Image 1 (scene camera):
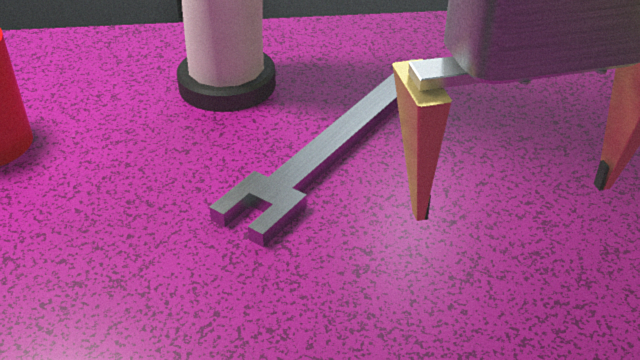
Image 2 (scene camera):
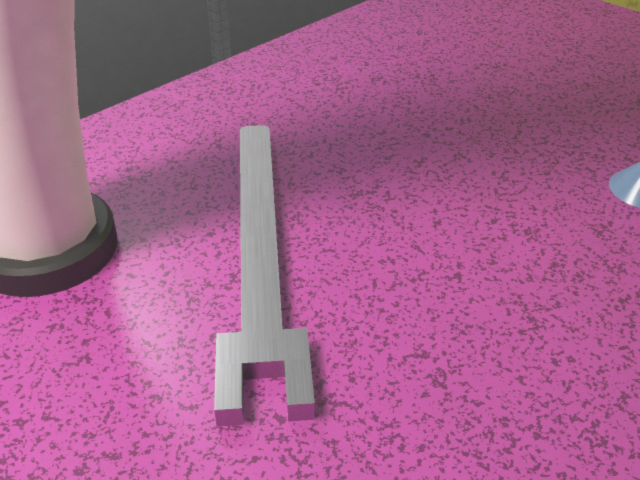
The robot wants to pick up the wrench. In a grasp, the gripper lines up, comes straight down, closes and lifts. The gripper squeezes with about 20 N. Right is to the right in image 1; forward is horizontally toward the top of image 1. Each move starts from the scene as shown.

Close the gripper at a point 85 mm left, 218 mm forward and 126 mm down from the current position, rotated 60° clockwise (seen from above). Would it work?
Yes.

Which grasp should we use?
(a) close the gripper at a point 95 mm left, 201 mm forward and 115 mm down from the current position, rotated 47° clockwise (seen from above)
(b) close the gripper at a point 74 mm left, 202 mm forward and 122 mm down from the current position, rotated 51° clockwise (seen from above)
(b)

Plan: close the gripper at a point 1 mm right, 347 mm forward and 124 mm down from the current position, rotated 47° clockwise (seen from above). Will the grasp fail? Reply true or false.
true
